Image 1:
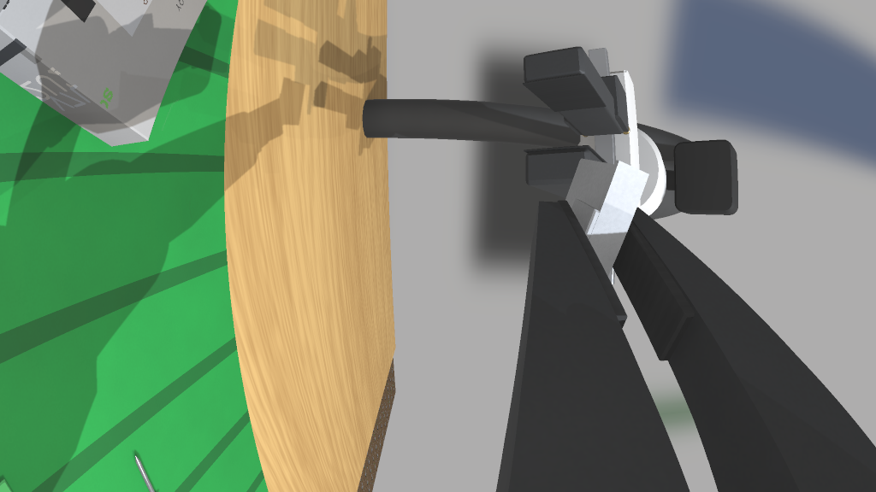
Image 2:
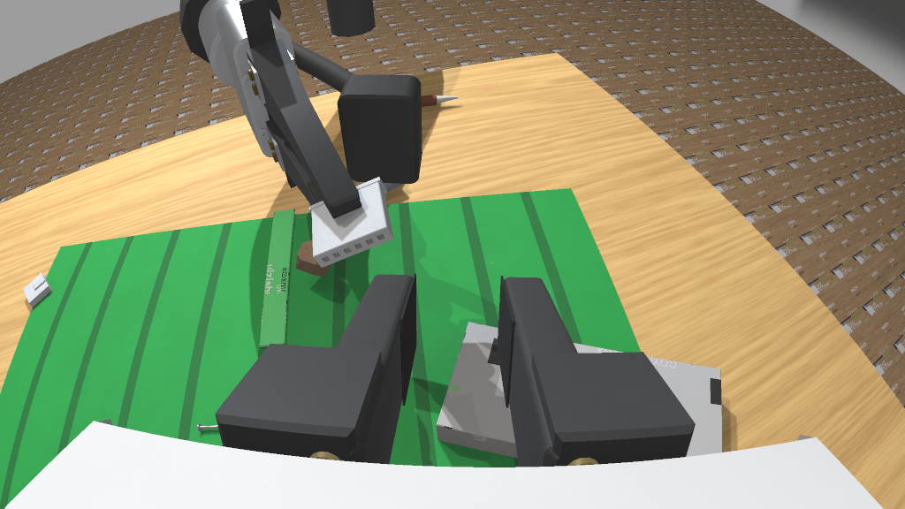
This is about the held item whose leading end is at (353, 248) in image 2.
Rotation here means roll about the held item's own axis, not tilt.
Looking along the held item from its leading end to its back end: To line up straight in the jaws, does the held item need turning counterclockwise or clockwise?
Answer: Clockwise

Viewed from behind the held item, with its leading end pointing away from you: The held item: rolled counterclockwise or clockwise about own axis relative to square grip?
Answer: Clockwise
